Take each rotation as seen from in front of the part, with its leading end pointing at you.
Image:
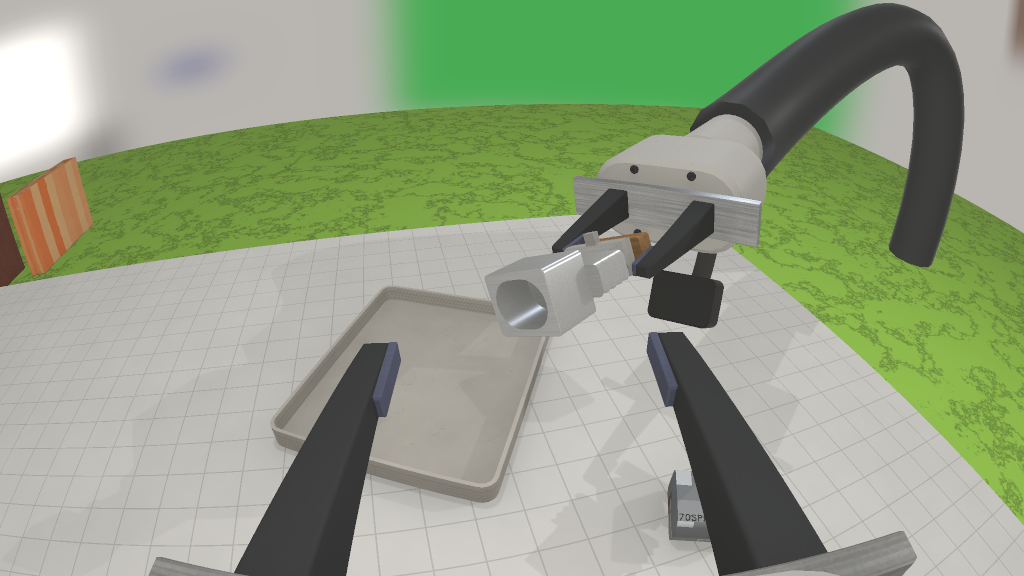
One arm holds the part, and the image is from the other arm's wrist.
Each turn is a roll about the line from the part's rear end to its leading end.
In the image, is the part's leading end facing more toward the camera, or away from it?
Toward
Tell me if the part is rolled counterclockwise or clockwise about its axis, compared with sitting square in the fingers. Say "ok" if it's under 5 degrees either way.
Counterclockwise
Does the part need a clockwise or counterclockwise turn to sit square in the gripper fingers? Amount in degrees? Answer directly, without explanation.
18 degrees clockwise
